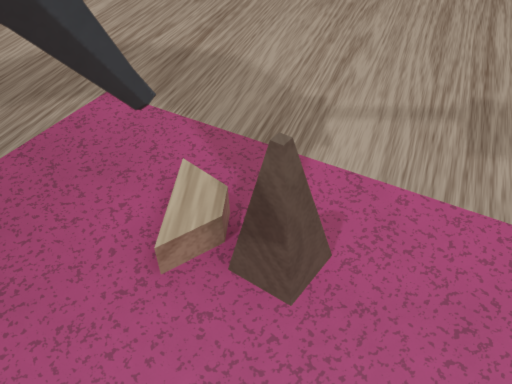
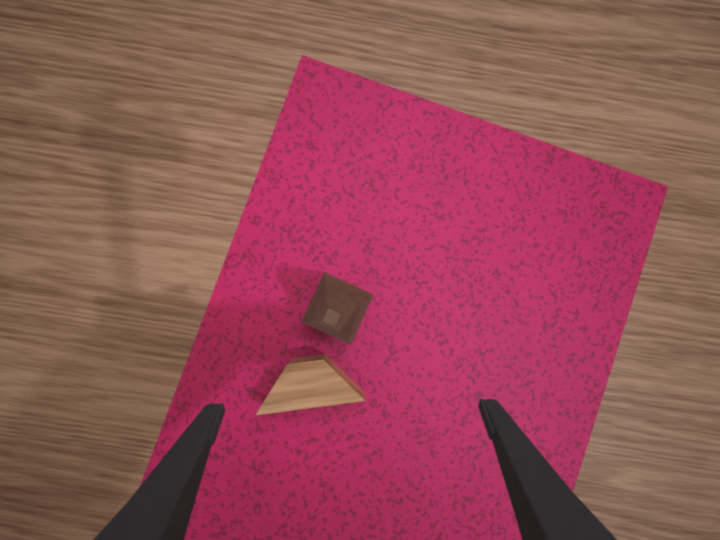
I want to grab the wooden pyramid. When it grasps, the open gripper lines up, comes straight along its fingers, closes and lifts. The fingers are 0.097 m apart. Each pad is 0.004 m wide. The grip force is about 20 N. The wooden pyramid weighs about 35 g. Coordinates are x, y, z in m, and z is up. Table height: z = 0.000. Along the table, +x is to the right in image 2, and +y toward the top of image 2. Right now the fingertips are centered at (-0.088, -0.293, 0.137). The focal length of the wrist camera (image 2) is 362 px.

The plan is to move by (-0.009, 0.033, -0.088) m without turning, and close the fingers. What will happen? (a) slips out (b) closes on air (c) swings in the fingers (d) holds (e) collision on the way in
d

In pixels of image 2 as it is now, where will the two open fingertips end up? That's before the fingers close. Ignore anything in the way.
(259, 307) and (414, 305)

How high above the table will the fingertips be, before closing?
0.049 m

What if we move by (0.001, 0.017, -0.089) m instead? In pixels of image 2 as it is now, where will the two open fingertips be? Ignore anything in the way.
(277, 331) and (431, 329)

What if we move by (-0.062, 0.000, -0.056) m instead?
(144, 372) and (328, 369)

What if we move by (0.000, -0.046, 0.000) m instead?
(222, 532) and (480, 526)

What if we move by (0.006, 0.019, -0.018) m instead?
(253, 347) and (476, 345)

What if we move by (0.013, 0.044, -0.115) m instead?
(302, 289) and (439, 287)

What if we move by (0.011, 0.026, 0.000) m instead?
(256, 336) and (506, 334)

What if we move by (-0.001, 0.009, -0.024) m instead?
(241, 368) and (457, 365)

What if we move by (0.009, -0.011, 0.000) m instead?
(248, 435) and (502, 431)
